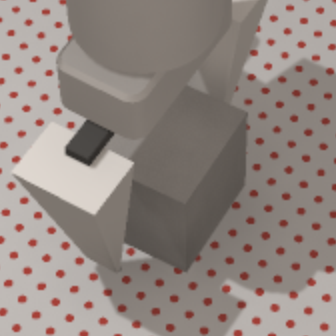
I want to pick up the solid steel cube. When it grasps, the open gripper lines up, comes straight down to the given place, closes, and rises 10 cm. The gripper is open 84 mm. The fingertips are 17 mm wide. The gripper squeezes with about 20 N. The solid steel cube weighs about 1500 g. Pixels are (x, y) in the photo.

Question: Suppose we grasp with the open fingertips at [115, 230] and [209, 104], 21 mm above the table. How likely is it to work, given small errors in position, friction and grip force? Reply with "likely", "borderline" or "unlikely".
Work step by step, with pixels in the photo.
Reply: Way in: clear.
The fingers overlap it by 36 mm from their tips.
Width at the pads: 56 mm
Once gripped, the pads press on it head-on.
Weight: about 1500 g
Center of mass: [162, 168], 3 mm horizontally from the middle of where it's gripped
The pads can hold that.
Answer: likely
